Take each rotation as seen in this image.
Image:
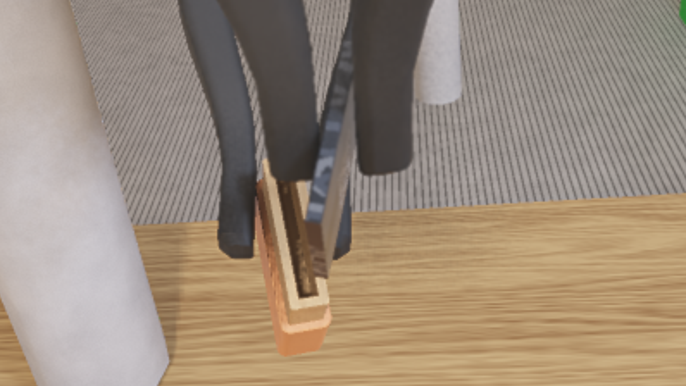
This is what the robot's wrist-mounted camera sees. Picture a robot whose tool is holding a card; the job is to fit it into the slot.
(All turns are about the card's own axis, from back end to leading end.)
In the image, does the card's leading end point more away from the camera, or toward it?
Away

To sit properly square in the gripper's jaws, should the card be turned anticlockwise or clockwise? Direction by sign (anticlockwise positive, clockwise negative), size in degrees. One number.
15.7

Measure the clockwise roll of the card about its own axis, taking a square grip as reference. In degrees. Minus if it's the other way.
15.7
